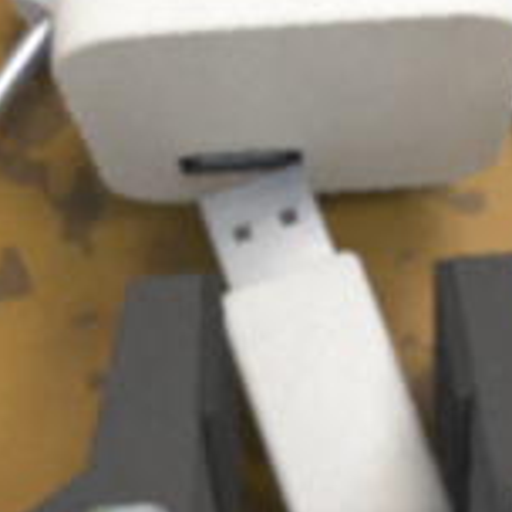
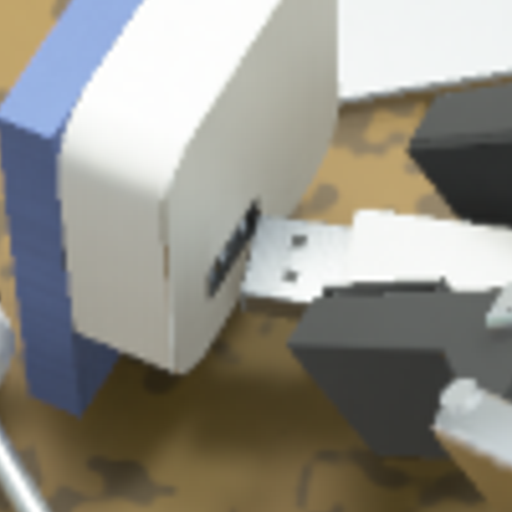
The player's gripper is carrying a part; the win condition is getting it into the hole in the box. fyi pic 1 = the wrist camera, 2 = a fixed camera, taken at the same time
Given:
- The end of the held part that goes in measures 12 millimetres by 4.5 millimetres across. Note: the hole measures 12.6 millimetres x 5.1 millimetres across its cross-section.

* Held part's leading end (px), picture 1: (250, 186)
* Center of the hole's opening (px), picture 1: (241, 162)
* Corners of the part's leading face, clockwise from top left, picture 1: (197, 197), (300, 161), (301, 175), (201, 210)
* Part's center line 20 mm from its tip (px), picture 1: (311, 351)
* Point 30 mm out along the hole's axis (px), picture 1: (255, 434)
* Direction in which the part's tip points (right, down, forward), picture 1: [-0.33, -0.90, 0.29]
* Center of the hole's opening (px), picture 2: (233, 248)
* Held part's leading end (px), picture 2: (249, 263)
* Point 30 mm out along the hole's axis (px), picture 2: (454, 337)
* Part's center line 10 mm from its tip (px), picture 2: (329, 274)
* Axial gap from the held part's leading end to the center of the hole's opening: 1.8 mm
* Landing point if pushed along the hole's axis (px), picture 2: (237, 258)
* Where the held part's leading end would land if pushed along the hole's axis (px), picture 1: (249, 171)
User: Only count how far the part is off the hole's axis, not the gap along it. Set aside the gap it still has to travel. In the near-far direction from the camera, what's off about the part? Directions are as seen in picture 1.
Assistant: It's too far from the camera.
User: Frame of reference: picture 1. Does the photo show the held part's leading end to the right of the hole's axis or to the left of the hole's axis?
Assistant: Right
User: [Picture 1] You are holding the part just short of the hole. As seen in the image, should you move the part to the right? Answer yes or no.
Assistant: No
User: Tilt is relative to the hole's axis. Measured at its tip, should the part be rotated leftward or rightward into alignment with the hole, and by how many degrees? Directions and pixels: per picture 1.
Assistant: Rightward, 16°
